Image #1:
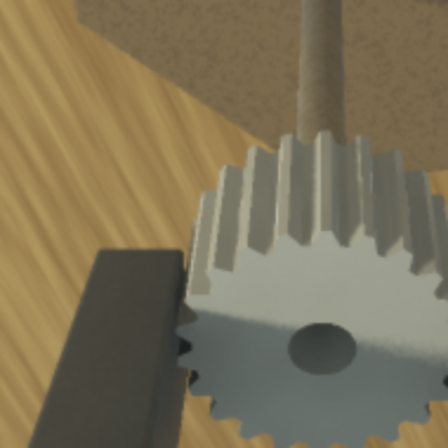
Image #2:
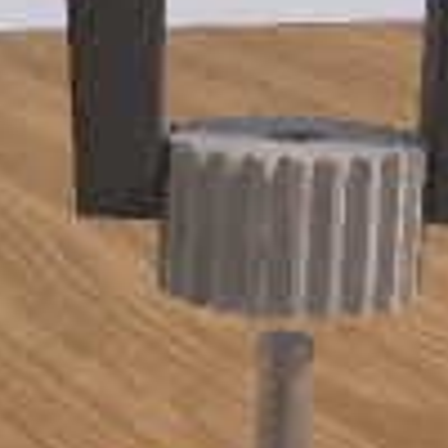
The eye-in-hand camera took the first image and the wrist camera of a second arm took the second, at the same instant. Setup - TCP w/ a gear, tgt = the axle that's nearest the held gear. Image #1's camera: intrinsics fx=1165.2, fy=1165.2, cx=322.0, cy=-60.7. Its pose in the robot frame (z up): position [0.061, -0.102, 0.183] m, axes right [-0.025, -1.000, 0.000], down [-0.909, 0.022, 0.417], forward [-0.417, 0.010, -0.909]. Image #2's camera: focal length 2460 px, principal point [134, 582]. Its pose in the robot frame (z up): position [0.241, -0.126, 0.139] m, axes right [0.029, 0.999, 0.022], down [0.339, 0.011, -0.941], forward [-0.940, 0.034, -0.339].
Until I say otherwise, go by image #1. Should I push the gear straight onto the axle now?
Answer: Yes. It's lined up and straight, so guide it straight on.

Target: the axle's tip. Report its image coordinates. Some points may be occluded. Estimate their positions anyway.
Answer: [321, 208]

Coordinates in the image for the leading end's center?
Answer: [322, 239]

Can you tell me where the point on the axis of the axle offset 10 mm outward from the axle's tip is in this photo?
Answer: [321, 266]

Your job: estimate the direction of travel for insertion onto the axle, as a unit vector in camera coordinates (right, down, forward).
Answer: [0.00, -0.42, 0.91]

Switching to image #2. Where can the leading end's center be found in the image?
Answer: [288, 288]

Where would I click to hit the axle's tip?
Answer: [286, 337]

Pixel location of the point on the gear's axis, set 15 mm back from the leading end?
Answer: [294, 151]

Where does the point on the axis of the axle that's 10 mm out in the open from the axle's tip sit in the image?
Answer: [290, 248]

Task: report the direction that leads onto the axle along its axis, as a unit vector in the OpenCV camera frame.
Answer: [-0.02, 0.94, 0.34]

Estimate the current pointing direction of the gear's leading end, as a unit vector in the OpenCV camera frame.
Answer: [-0.02, 0.94, 0.34]

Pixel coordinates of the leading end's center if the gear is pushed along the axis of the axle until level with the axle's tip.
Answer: [286, 337]

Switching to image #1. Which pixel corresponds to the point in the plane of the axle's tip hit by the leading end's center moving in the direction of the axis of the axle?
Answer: [322, 208]
